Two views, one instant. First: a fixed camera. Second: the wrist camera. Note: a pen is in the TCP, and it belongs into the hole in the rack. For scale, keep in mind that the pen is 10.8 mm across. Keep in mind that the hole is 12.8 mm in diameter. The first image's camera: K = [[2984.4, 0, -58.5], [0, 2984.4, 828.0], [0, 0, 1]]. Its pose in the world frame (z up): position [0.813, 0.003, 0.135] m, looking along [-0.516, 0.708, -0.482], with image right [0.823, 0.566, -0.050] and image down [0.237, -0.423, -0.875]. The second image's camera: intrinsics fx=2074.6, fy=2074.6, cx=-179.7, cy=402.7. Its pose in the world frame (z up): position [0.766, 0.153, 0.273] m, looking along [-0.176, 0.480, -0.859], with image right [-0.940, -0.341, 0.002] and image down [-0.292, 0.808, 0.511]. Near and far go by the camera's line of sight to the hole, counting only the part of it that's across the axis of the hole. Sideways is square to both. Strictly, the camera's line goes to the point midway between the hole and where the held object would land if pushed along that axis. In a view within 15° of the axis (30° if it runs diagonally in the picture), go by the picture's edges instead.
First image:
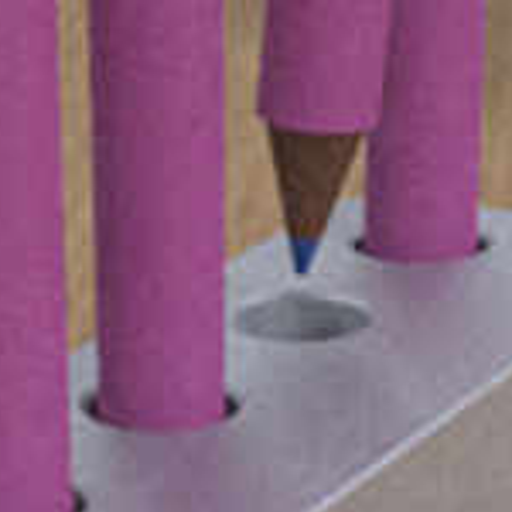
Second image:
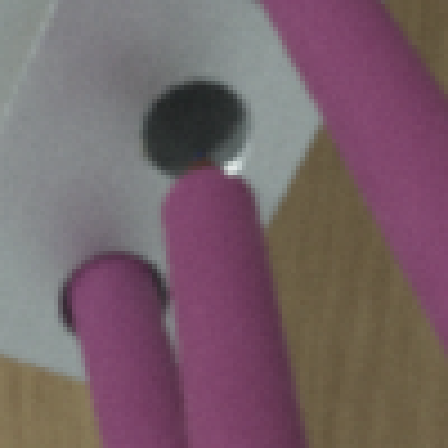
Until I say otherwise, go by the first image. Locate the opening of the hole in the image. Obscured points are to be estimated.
[299, 315]

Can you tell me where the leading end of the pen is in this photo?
[300, 274]

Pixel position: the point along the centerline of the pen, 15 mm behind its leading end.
[317, 108]

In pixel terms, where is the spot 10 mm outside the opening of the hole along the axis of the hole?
[299, 207]

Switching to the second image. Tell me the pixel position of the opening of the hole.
[196, 133]

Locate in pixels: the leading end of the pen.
[200, 156]

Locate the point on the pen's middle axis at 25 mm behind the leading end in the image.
[217, 256]

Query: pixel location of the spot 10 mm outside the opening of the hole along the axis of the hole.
[210, 168]

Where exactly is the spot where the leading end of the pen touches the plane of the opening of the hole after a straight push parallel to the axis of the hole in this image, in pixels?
[196, 145]

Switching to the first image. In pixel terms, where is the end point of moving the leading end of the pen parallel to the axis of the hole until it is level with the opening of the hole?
[300, 310]

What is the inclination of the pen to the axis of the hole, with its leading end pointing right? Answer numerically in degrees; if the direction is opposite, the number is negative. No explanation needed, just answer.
-5

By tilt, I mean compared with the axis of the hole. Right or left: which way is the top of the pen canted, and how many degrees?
Right, 5 degrees

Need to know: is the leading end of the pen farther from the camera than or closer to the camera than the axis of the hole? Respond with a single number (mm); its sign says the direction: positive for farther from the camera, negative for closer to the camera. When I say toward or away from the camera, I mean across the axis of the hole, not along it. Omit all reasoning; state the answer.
1.5

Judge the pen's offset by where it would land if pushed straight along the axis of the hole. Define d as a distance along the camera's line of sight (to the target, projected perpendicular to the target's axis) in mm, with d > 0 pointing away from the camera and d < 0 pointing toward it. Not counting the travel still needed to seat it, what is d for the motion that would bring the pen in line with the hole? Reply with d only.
-1.5

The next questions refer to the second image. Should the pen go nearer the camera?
Yes

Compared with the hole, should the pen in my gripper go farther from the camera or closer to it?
It should go closer to the camera.
